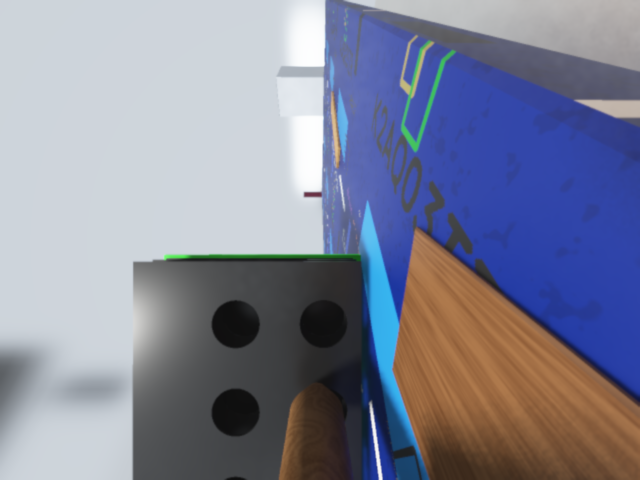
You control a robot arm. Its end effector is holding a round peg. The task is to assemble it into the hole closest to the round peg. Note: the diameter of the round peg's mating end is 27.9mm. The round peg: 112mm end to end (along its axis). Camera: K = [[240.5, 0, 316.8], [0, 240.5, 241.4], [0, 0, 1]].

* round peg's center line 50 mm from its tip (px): (316, 476)
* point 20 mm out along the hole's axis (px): (325, 439)
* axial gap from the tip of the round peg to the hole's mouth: 0 mm
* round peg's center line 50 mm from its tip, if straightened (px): (317, 475)

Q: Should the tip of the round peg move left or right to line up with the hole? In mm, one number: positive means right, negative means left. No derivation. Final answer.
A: 4
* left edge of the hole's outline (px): (299, 412)
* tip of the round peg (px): (316, 393)
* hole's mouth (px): (323, 411)

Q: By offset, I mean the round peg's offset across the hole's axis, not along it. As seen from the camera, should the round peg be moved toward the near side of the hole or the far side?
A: far

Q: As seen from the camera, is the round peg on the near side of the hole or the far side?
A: near
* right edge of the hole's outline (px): (347, 411)
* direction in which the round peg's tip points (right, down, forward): [0.00, 0.00, 1.00]
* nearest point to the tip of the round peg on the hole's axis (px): (323, 412)
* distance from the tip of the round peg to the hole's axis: 12 mm
